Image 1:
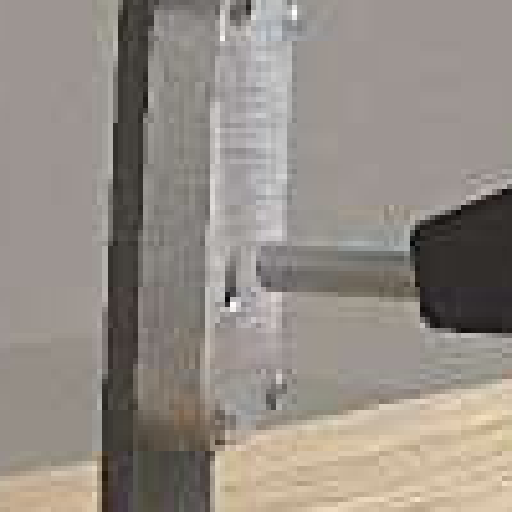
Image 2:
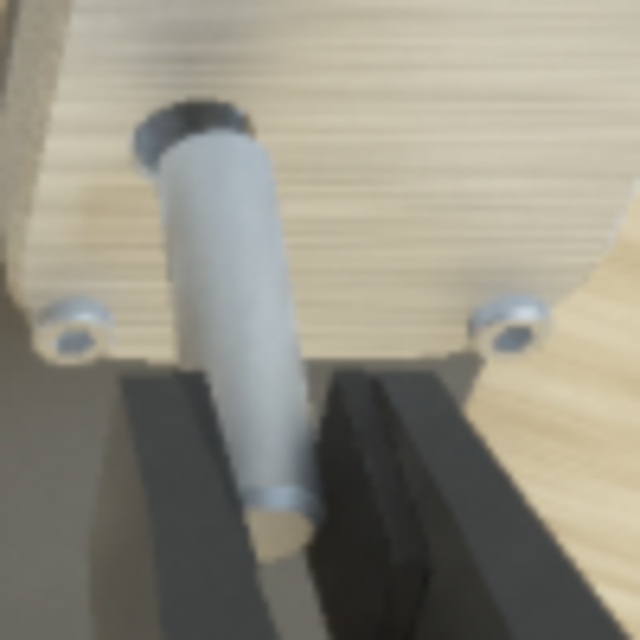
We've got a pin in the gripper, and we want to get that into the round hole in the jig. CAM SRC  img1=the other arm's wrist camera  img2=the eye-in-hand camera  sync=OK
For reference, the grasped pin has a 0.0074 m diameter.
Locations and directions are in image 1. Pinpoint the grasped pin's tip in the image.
[262, 264]
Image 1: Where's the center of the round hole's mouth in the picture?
[232, 283]
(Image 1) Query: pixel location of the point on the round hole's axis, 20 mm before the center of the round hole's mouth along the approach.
[371, 292]
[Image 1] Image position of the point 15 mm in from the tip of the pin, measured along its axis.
[365, 270]
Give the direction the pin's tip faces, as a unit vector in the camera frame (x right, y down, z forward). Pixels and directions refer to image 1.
[-0.96, -0.03, 0.28]
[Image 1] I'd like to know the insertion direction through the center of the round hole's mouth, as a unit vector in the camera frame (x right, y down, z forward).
[-0.97, -0.04, 0.24]
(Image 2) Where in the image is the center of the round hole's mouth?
[190, 143]
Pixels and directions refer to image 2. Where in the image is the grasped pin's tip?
[211, 160]
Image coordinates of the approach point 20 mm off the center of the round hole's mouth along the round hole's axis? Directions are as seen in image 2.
[235, 381]
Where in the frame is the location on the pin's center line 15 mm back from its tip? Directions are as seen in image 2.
[236, 340]
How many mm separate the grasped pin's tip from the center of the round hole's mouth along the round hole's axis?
4.2 mm
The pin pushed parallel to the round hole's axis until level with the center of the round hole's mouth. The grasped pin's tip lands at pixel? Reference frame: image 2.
[202, 113]
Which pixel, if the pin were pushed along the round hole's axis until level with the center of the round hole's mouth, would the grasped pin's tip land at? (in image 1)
[234, 262]
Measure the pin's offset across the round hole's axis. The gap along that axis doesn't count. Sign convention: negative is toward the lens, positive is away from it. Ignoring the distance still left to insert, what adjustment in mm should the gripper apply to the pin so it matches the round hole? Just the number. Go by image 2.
2.8
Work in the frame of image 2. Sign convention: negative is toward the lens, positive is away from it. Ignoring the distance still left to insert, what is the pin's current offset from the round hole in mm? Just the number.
-2.8
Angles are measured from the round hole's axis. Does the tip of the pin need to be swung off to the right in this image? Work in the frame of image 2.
No.
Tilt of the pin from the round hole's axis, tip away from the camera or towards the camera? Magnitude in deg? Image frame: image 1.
2° away
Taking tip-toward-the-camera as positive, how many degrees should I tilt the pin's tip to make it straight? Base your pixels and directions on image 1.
2 degrees
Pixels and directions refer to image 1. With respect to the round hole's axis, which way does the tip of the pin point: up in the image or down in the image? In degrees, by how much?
0°
